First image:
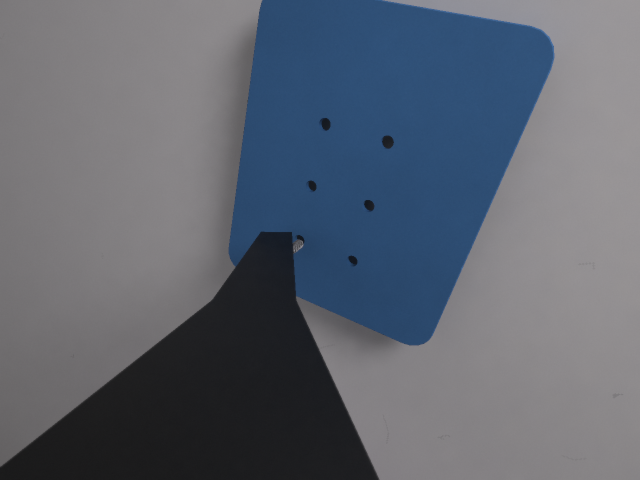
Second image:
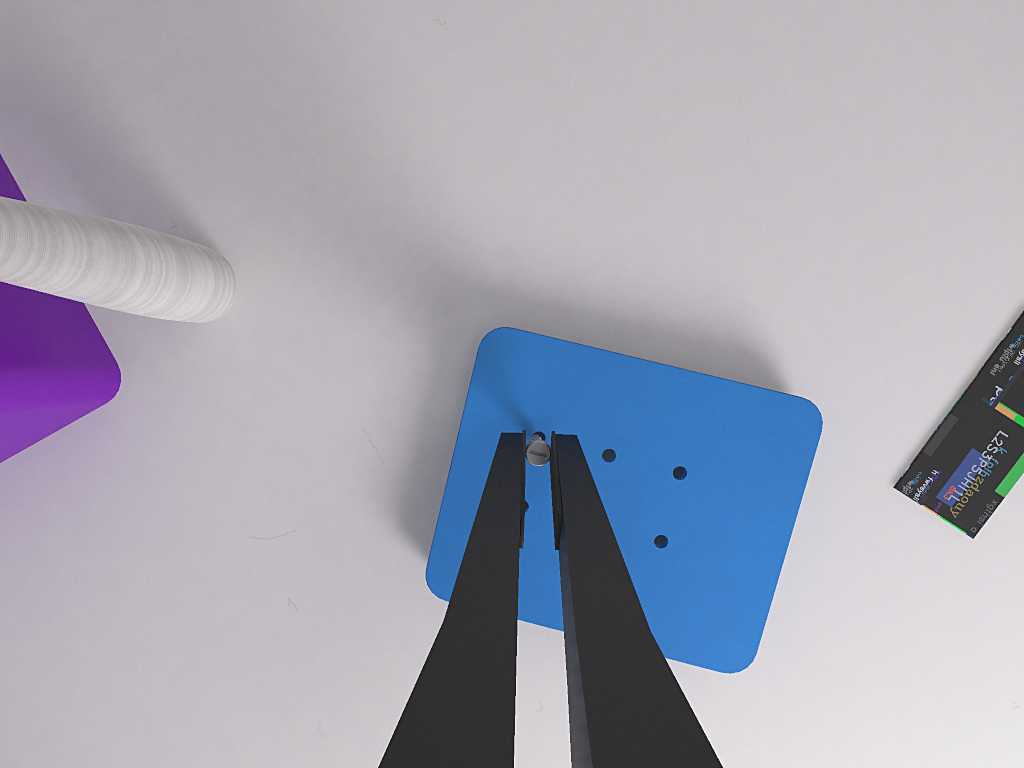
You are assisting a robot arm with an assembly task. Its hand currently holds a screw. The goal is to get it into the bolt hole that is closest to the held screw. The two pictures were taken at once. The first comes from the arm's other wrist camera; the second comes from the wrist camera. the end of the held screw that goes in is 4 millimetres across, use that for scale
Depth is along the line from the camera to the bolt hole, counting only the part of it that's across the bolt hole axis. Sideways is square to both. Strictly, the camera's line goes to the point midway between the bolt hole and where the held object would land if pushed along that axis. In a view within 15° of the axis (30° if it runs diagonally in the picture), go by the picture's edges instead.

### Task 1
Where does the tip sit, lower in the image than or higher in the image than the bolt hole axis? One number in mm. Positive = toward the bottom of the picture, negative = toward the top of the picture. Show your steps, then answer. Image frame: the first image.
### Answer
Tip at (299, 243), bolt hole at (299, 240)
Gap along the axis ≈ 1.2 mm
Pushed straight in, it lands at (300, 242)
Its miss has a component of 2.9 px toward the bottom of the picture
Scale that way ≈ 2.33 px/mm
Offset = 2.9 / 2.33 = 1.2 mm
Final answer: 1.2
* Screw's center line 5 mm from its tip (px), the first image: (294, 247)
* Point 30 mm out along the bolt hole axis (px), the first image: (263, 266)
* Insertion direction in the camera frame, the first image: [0.39, -0.31, 0.87]
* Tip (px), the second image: (535, 440)
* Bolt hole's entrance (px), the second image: (538, 438)
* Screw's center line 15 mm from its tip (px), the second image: (537, 449)
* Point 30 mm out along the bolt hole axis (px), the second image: (542, 457)
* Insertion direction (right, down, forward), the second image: [0.04, -0.06, 1.00]
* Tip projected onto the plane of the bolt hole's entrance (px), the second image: (535, 440)
